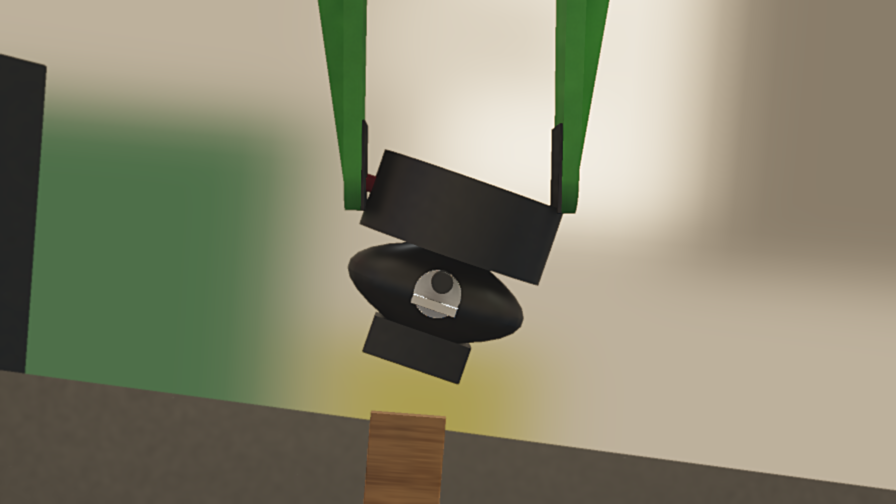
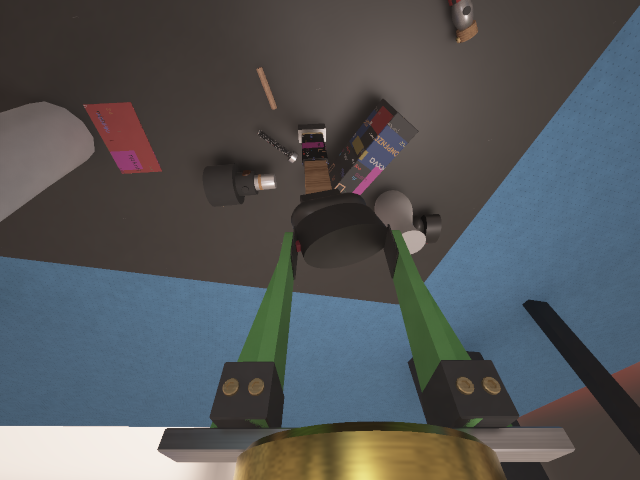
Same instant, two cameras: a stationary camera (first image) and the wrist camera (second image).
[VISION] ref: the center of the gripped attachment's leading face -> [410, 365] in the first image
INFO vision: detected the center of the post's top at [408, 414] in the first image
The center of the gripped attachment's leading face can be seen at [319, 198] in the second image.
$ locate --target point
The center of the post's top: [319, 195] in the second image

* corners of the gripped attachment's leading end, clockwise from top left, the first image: [363, 346], [457, 378], [459, 385], [361, 352]
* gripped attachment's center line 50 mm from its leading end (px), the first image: [466, 205]
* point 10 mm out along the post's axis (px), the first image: [411, 380]
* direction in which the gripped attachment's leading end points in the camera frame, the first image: [-0.33, 0.94, 0.03]
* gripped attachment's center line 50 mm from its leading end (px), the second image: [344, 239]
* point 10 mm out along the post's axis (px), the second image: [319, 202]
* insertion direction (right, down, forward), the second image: [-0.06, -0.64, 0.76]
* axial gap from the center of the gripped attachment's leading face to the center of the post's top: 13 mm
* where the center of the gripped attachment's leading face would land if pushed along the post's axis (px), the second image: [318, 189]
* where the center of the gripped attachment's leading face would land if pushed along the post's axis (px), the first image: [406, 410]
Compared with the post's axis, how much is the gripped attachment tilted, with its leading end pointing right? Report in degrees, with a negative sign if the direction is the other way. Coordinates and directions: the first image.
-14
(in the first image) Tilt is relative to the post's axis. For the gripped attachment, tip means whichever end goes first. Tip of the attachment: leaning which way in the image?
Left
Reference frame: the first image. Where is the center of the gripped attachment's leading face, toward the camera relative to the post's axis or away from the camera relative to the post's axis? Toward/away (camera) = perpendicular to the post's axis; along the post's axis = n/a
away
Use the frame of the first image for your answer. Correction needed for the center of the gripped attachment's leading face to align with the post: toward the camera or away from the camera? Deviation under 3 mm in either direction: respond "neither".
toward
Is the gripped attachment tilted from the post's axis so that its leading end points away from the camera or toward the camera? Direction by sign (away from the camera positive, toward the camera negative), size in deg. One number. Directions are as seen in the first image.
1
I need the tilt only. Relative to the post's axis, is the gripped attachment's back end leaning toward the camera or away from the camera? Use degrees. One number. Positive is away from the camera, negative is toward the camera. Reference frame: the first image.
-1
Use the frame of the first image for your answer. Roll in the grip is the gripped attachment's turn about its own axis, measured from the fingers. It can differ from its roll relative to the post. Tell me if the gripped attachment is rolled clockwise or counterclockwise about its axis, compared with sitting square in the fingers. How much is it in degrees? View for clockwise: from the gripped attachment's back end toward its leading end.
0°
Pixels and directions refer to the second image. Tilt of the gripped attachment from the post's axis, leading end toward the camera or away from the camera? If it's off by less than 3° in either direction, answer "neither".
neither
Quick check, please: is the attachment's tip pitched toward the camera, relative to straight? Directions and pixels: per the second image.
Yes
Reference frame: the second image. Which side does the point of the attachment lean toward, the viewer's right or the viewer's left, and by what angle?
The viewer's left, 14°
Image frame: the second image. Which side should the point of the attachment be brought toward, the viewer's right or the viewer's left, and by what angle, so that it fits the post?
The viewer's right, 14°
